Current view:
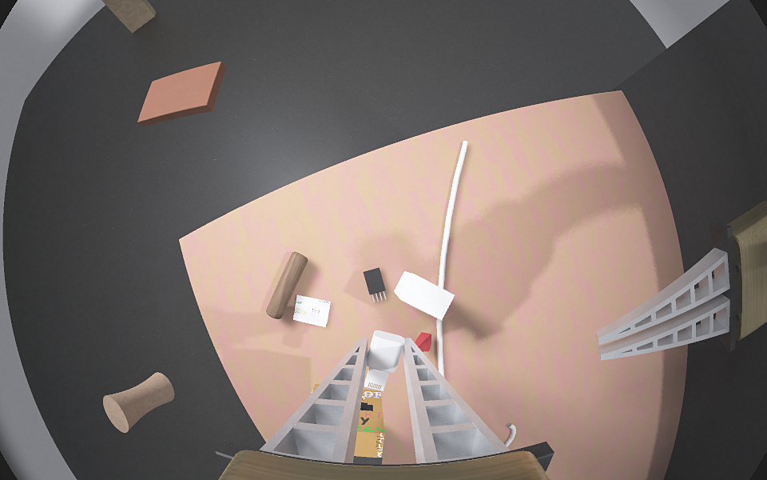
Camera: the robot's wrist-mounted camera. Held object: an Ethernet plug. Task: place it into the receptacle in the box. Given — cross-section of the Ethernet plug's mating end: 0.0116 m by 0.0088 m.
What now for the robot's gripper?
Swing the Ethernet plug's tail end 10 deg left and 5 deg away from the camera, pivoting on its leading end. Turn it 2 deg counterclockwise, as seen from its tail end. Shift the Ethernet plug 6 mm left and 10 mm towards the camera. Then slide it straight in.
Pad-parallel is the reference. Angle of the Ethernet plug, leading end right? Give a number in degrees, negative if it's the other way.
-15
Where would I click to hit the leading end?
[373, 386]
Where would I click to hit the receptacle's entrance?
[362, 407]
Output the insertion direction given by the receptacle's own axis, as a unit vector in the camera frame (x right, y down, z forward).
[-0.09, 0.99, -0.08]
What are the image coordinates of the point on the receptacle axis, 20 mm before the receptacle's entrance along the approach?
[365, 377]
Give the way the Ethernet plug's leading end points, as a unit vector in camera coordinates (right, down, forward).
[-0.27, 0.96, 0.00]
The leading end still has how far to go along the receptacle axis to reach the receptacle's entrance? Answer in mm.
10 mm
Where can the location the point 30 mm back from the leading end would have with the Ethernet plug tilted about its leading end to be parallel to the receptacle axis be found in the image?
[378, 341]
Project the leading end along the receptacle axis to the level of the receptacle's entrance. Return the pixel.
[372, 400]
